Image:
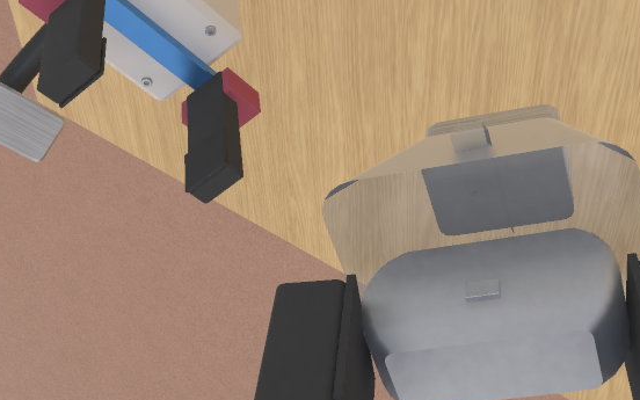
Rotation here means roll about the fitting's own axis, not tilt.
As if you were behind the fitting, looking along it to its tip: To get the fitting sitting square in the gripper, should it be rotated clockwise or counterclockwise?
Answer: Clockwise
